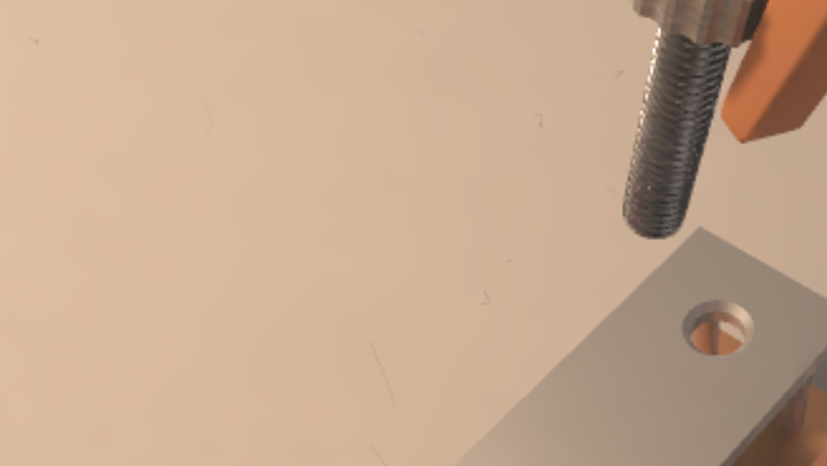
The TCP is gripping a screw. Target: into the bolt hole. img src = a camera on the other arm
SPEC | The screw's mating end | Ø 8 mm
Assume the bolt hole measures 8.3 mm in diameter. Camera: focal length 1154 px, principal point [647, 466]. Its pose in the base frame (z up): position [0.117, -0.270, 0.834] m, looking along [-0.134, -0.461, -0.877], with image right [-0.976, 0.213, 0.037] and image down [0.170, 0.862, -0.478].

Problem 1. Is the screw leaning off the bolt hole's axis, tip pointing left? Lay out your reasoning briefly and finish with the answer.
Tip at [653, 215]
30 mm back along its center line: [696, 33]
If it were straight, that would be at [646, 8]
The difference has a component of 49.6 px right
At about 9.83 px/mm, that's 49.6 / 9.83 = 5.0 mm
Its tail end leans asin(5.0 / 30) = 10° that way, so its tip points left
Final answer: Yes

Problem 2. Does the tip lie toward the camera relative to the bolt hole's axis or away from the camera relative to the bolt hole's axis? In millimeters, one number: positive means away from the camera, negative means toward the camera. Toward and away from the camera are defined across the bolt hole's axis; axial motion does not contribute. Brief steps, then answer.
Tip at [653, 215], bolt hole at [717, 328]
Gap along the axis ≈ 29.9 mm
Pushed straight in, it lands at [657, 359]
Its miss has a component of 31.4 px toward the camera
Scale that way ≈ 5.4 px/mm
Offset = 31.4 / 5.4 = 5.8 mm
Final answer: -5.8

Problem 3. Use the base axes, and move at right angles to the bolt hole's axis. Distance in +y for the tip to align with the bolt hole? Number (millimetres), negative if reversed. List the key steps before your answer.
Move right ≈ 8.9 mm, along [-0.97, 0.23, 0.06]
Move away from the camera ≈ 5.8 mm, along [-0.24, -0.97, -0.05]
y: 8.9 × 0.23 + 5.8 × -0.97 = -3.6 mm
Final answer: -3.6

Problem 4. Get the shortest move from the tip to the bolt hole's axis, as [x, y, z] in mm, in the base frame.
[-10.0, -3.6, 0.3]

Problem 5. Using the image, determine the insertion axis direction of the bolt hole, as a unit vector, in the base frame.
[-0.05, 0.06, -1.00]

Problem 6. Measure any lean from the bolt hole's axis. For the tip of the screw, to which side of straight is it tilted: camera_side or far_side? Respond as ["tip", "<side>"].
["tip", "far_side"]

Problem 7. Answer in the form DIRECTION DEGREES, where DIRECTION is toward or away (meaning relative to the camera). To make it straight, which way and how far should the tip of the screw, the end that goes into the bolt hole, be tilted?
toward 6

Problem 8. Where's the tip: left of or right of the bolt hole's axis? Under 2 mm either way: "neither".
Left

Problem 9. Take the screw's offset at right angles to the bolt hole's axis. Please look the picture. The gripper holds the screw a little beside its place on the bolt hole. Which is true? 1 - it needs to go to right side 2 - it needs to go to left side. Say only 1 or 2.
1

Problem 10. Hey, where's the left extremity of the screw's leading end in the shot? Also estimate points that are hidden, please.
[622, 212]

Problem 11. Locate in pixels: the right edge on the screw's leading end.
[683, 218]

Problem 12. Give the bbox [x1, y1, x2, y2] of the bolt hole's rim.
[690, 306, 745, 350]

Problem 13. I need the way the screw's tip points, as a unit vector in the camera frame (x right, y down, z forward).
[-0.14, 0.42, 0.90]

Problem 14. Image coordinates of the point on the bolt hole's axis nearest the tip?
[724, 181]
